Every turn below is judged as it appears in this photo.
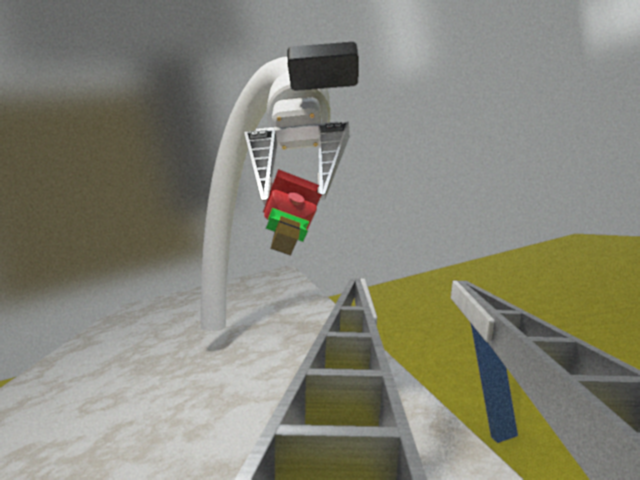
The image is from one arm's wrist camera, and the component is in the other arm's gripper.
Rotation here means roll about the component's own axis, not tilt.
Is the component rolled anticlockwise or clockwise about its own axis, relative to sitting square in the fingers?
clockwise

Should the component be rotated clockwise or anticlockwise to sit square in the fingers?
anticlockwise

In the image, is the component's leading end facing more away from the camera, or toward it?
toward
